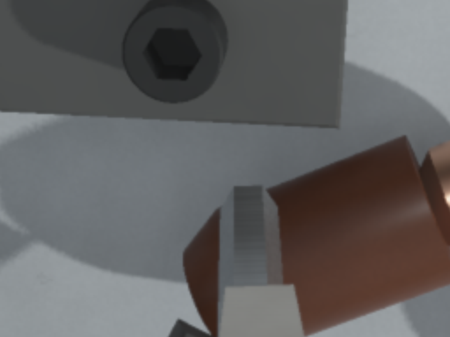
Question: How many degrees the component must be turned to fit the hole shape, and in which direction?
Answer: 4° clockwise

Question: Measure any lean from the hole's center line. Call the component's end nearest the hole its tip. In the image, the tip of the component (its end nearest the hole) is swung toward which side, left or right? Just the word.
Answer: left

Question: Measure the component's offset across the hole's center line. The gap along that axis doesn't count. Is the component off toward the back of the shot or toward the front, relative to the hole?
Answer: Toward the back

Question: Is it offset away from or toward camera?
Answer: Away

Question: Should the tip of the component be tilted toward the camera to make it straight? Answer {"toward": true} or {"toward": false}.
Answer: {"toward": false}

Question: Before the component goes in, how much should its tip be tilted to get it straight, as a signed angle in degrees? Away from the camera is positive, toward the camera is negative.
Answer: +5°

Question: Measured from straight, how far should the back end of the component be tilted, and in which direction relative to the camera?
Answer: 5°, toward the camera

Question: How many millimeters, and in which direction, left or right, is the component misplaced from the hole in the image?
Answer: 15.3 mm, right

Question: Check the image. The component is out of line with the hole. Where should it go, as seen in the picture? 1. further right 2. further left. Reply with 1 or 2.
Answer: 2

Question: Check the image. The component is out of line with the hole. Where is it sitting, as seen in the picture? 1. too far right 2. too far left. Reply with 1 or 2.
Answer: 1
